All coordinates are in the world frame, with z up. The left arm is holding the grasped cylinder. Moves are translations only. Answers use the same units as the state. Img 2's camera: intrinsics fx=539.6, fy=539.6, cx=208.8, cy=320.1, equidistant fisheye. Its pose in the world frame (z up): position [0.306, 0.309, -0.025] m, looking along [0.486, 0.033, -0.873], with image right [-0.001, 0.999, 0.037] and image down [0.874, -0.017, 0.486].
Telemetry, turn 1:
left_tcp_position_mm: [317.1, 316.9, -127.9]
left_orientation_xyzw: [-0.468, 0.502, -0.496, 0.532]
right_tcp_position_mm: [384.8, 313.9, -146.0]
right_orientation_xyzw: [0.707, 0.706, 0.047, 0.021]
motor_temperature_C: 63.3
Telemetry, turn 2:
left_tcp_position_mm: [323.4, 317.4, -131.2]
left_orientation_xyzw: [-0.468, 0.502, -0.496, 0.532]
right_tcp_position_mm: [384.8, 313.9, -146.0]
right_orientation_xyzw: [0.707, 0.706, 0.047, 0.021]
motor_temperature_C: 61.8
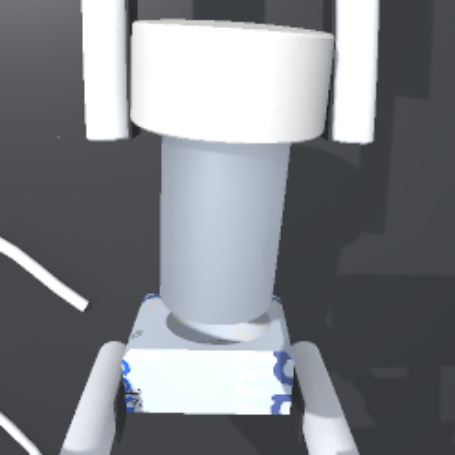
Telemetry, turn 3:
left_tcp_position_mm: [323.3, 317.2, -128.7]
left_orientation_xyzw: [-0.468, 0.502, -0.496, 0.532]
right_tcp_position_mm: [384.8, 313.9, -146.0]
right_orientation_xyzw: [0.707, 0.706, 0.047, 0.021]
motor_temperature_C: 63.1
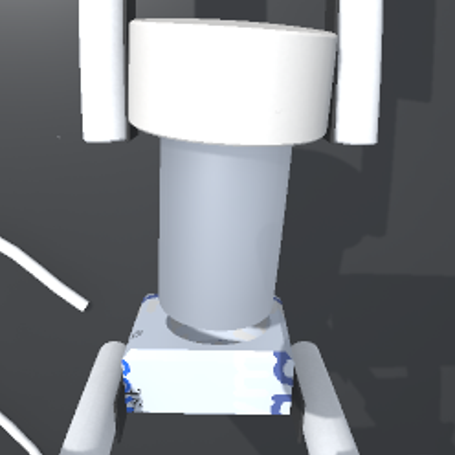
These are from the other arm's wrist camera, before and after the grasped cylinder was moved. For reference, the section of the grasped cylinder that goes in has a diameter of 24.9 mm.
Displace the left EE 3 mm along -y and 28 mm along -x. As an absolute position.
[295.3, 314.2, -128.7]

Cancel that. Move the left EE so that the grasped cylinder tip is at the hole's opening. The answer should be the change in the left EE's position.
[13.3, 1.4, -14.3]

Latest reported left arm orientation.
[-0.468, 0.502, -0.496, 0.532]
